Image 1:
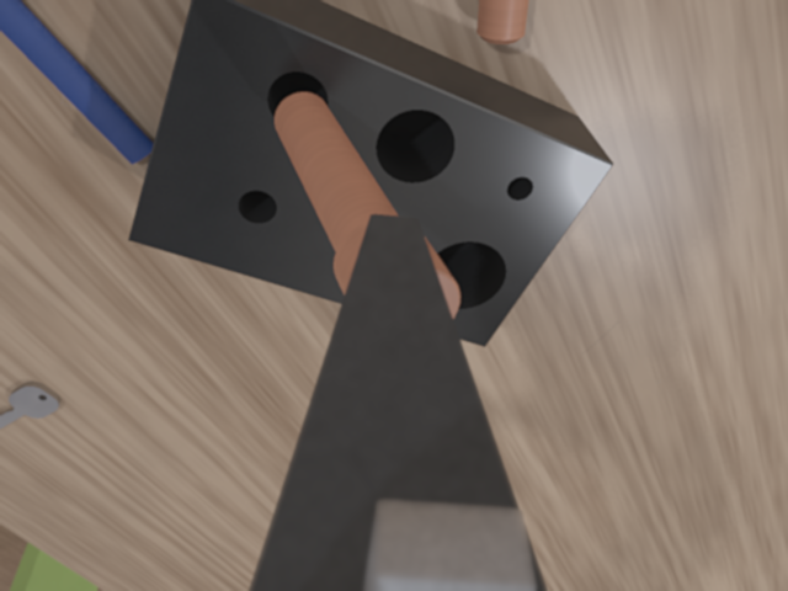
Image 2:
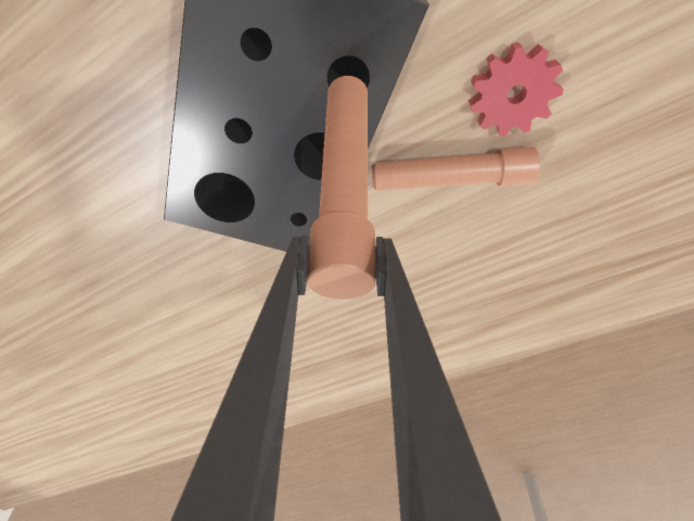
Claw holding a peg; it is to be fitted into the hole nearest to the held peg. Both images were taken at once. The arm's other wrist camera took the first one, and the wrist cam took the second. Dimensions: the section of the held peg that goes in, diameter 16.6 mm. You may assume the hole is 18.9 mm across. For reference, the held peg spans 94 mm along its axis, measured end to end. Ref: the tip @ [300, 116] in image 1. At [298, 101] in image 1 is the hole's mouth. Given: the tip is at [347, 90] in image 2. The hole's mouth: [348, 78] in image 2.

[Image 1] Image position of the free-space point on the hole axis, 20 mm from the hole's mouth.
[296, 128]

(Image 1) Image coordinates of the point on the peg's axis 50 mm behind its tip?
[348, 201]

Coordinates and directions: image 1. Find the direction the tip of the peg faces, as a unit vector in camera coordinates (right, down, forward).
[-0.34, -0.61, 0.72]

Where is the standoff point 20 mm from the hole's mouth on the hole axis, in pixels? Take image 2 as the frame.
[348, 96]

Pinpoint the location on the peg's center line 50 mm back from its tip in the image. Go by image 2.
[344, 178]

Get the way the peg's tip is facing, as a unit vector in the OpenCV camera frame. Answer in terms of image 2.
[0.02, -0.84, 0.54]

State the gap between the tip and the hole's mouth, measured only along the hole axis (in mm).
11.1 mm

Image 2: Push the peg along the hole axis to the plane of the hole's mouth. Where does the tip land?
[348, 80]

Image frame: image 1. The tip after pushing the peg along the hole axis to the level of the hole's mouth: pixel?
[301, 102]

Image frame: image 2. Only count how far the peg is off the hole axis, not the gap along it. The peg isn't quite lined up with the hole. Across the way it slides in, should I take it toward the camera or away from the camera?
toward

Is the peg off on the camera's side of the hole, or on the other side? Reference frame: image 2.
the other side

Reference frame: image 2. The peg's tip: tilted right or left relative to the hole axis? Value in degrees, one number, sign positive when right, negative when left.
1

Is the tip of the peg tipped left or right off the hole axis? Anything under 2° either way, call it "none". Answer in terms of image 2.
none

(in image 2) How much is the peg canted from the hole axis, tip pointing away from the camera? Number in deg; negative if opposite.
-15

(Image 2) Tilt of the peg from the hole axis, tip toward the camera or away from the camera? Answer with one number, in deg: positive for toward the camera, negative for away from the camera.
15

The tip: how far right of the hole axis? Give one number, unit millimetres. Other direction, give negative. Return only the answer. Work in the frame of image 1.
1.1

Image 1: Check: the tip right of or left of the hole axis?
Right
